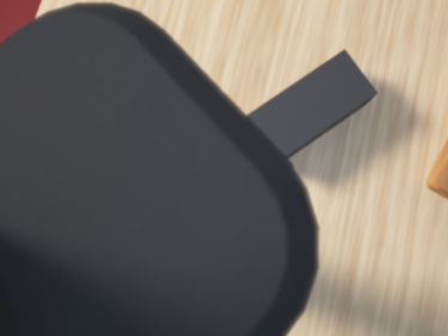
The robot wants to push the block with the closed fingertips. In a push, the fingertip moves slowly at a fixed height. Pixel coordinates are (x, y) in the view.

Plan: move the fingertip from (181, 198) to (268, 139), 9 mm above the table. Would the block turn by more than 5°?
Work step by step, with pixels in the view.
In the view, it goes mostly right.
The center of mass is at (308, 110).
The push's line passes through the center of mass.
Pushing right, through the center of mass, slides it with almost no turn.
Answer: No
